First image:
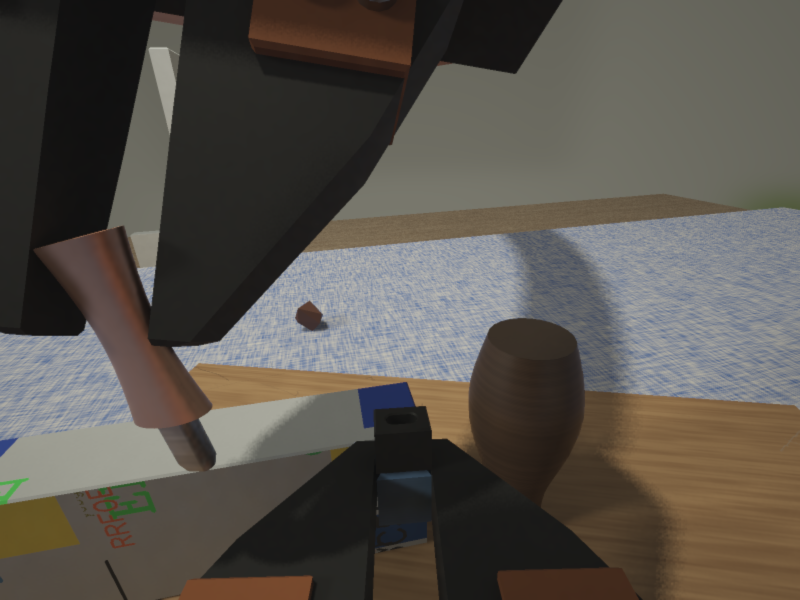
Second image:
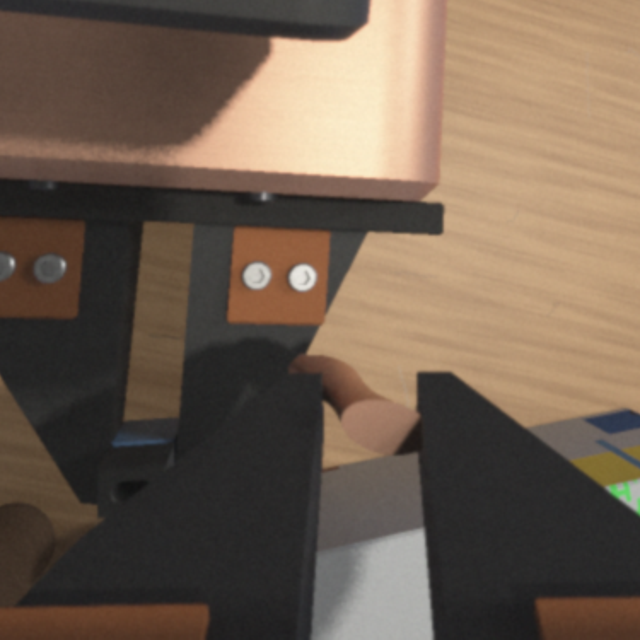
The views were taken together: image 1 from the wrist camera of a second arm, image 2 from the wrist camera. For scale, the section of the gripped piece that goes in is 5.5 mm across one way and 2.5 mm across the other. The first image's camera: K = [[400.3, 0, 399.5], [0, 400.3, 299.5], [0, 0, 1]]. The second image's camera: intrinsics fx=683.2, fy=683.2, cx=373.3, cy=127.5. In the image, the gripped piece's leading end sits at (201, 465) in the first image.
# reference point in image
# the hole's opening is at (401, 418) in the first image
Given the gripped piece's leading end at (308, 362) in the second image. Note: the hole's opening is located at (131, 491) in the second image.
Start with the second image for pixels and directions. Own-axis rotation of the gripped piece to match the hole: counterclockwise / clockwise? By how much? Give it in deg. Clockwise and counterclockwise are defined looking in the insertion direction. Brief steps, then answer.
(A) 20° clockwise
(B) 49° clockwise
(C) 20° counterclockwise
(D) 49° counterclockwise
Across its tip, its midline runs from (306, 369) to (310, 356)
Matched to the hole, that would run from (308, 369) to (308, 356)
So it's rolled about 20° clockwise
Answer: C

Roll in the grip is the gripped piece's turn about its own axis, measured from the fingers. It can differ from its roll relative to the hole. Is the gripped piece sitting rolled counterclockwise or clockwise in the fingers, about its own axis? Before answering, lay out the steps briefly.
Across its tip, its midline runs from (306, 369) to (310, 356)
Square in the fingers, that would run from (308, 369) to (308, 356)
So it's rolled about 20° clockwise
Answer: clockwise

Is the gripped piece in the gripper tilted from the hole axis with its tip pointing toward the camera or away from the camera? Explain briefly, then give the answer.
Tip at (308, 362)
30 mm back along its center line: (385, 426)
If it were straight, that would be at (327, 433)
The difference has a component of 10.6 px toward the camera
At about 9.37 px/mm, that's 10.6 / 9.37 = 1.1 mm
Its tail end leans asin(1.1 / 30) = 2° that way, so its tip points away from the camera
Answer: away

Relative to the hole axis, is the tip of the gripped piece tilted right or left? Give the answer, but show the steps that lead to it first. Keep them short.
Tip at (308, 362)
30 mm back along its center line: (385, 426)
If it were straight, that would be at (327, 433)
The difference has a component of 57.4 px right
At about 8.86 px/mm, that's 57.4 / 8.86 = 6.5 mm
Its tail end leans asin(6.5 / 30) = 13° that way, so its tip points left
Answer: left

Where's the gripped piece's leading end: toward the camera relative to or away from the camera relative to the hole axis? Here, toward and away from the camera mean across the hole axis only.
toward

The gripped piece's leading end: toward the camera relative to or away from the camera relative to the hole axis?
toward
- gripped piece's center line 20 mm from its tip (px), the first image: (126, 328)
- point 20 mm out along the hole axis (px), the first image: (398, 321)
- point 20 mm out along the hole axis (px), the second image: (103, 559)
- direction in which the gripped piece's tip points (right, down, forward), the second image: [-0.38, 0.08, 0.92]
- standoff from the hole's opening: 10.3 mm
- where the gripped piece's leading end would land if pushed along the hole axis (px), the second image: (304, 346)
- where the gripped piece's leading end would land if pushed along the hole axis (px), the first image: (215, 526)

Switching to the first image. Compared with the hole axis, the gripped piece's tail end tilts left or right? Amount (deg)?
left, 12°

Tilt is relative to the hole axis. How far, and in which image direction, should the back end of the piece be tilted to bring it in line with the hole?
12° to the right
